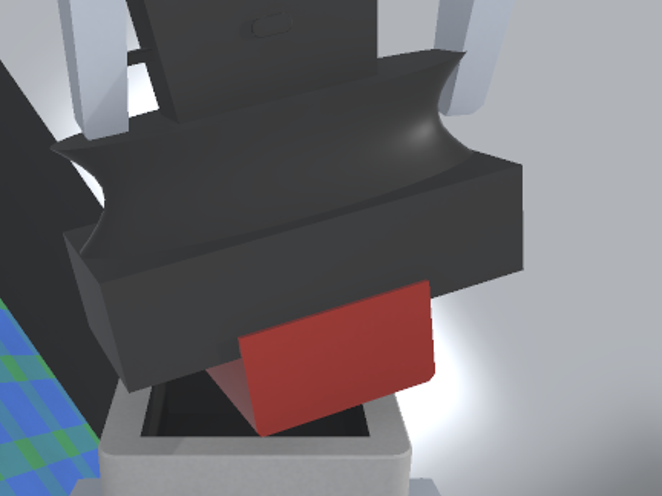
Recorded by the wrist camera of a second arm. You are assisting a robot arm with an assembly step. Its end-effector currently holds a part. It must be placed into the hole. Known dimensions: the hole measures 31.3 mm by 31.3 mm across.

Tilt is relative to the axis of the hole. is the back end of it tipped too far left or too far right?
left
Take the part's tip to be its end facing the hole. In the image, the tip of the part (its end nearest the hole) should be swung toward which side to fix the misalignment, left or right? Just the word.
left
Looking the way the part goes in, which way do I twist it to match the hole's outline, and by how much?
Clockwise, 20°
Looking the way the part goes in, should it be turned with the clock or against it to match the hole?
With it
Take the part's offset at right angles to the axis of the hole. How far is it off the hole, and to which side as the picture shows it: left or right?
9 mm to the right
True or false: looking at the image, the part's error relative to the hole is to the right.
True
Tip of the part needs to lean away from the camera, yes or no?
No
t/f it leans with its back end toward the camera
true
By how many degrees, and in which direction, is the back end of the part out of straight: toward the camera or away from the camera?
2°, toward the camera
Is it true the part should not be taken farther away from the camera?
No
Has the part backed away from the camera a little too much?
No
